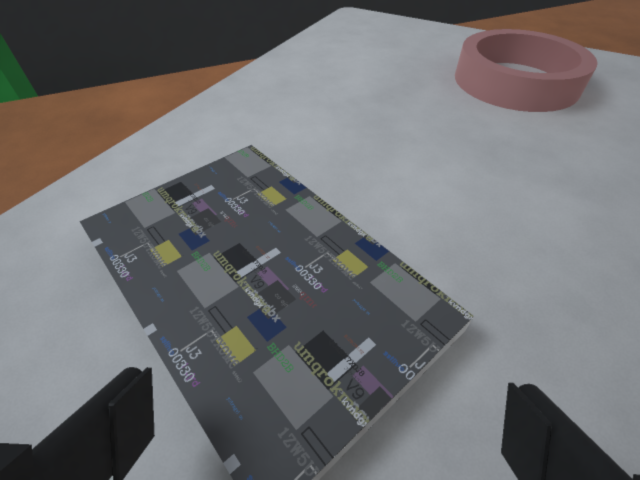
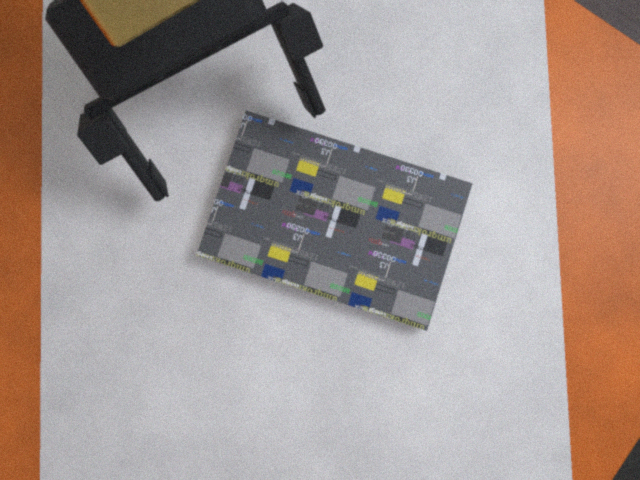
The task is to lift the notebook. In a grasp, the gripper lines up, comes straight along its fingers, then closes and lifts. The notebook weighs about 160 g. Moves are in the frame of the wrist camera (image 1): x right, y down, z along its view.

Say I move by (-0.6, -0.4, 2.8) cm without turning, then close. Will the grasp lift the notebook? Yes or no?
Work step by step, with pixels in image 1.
Open fingertips: (171, 357) and (446, 368)
Their height above the table: 1.2 cm
Way in: a finger hits the notebook at (166, 364).
Answer: No
